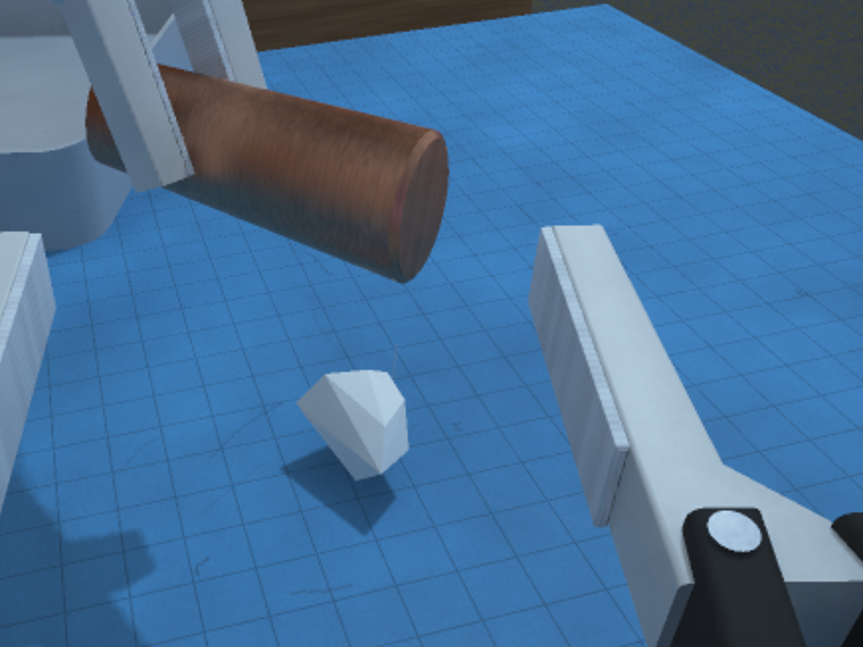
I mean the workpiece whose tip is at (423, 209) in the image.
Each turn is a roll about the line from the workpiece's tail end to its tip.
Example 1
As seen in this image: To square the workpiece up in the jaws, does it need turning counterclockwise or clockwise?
Counterclockwise
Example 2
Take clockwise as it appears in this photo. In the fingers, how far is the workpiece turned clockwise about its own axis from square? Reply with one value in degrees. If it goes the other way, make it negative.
21
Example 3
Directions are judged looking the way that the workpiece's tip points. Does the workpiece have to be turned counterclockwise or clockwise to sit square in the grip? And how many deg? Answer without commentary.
21° clockwise
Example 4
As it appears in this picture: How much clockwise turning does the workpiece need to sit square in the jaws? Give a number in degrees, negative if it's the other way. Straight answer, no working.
-21
